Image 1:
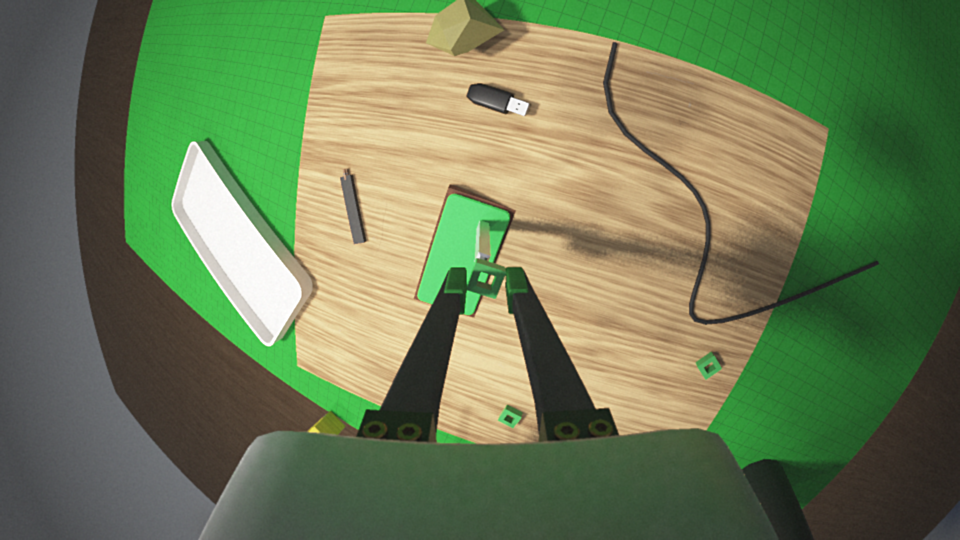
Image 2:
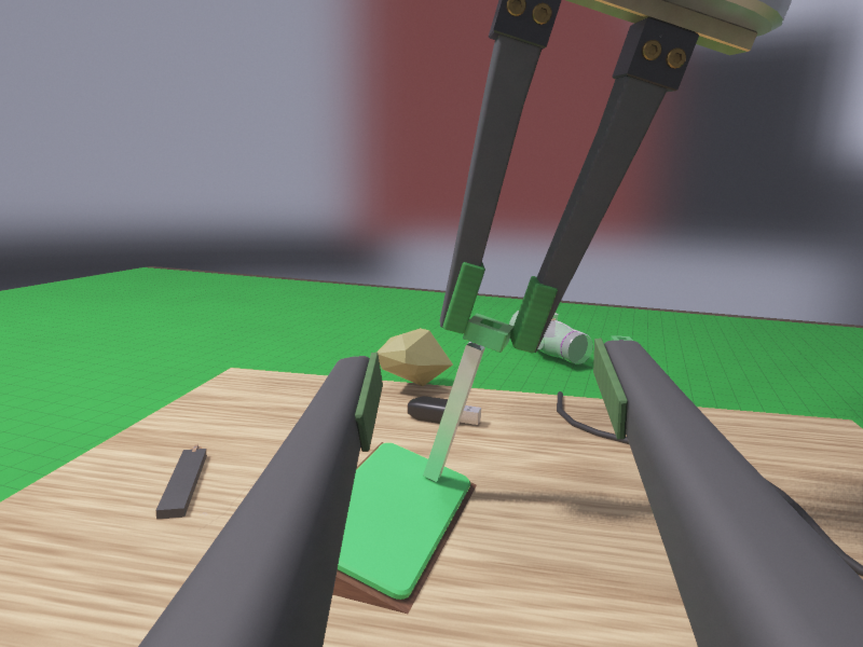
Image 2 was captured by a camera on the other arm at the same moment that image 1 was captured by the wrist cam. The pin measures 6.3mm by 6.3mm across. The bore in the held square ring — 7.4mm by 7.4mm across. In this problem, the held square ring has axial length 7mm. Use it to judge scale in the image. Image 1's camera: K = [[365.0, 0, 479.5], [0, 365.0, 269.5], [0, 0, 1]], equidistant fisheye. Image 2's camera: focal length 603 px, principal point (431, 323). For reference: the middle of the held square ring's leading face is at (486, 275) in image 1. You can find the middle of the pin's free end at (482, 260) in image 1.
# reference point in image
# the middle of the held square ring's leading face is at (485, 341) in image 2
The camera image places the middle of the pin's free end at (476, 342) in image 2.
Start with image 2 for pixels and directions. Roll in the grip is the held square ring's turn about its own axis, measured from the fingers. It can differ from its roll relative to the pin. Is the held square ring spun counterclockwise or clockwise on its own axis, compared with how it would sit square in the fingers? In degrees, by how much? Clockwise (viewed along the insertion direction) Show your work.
Across its leading end, its midline runs from (466, 334) to (504, 347)
Square in the fingers, that would run from (466, 336) to (505, 345)
So it's rolled about 19° clockwise
So: 19° clockwise
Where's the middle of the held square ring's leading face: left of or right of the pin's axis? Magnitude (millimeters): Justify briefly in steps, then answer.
Leading end at (485, 341), pin at (476, 342)
Gap along the axis ≈ 3.8 mm
Pushed straight on, it lands at (482, 350)
Its miss has a component of 7.8 px right
Scale that way ≈ 2.67 px/mm
Offset = 7.8 / 2.67 = 2.9 mm
So: 2.9 mm right
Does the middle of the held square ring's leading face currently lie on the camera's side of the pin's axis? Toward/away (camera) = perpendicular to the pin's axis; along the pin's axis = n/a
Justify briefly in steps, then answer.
Image 2: leading end at (485, 341), pin at (476, 342)
Image 1: leading end at (486, 275), pin at (482, 260)
Let g be the gap along the axis, d the offset away from image 2's camera, and s the offset to the right in image 2
s ≈ 2.9 mm
In image 2 it looks 1.7 mm out along the axis: 0.95 g + 0.31 d = 1.7
In image 1 it looks 7.3 mm out along the axis: 0.37 g - 0.92 d + 0.17 s = 7.3
Solving: g = 3.7 mm, d = -5.9 mm
So: Yes
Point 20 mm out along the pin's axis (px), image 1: (482, 277)
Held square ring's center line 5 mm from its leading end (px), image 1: (486, 279)
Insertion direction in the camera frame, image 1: [0.01, -0.39, 0.92]
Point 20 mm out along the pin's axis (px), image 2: (493, 294)
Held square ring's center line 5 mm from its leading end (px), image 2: (489, 328)
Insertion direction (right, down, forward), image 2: [-0.28, 0.91, 0.31]
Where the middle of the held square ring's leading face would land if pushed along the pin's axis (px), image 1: (486, 272)
